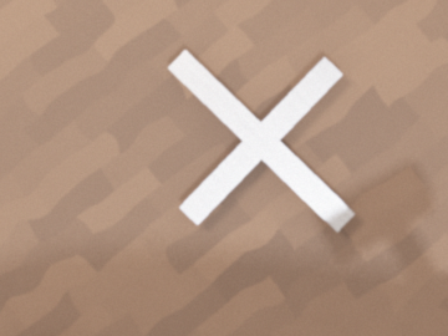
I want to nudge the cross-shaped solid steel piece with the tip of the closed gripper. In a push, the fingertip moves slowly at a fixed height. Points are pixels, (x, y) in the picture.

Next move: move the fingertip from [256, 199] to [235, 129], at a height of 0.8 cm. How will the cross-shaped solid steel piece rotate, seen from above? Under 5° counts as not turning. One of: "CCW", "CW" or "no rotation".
CW
